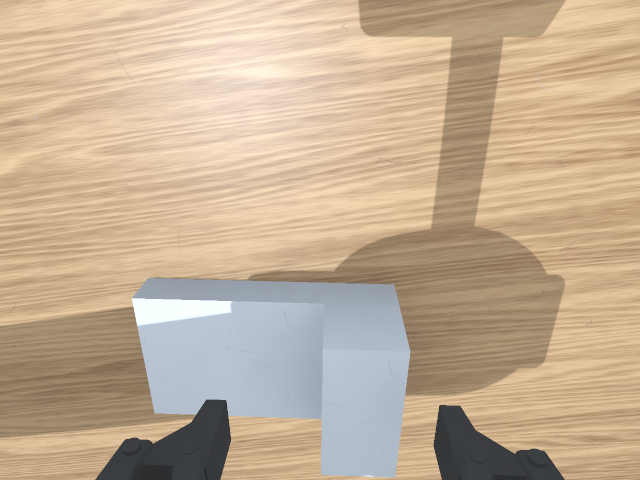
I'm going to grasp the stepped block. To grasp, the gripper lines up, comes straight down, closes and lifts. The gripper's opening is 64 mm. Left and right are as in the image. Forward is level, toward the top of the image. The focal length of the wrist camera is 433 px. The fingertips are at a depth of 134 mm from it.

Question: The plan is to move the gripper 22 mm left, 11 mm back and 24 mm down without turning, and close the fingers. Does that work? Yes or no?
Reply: No

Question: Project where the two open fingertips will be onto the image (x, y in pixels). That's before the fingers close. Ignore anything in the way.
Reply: (187, 390) and (358, 394)

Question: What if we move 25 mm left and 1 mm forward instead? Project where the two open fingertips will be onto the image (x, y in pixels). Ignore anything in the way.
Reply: (148, 416) and (353, 422)

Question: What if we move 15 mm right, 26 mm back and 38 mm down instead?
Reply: (290, 395) and (446, 399)

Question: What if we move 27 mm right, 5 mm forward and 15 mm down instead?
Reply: (317, 378) and (510, 382)

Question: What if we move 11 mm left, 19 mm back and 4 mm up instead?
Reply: (197, 472) and (396, 478)

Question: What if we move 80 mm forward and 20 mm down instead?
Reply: (219, 151) and (453, 152)
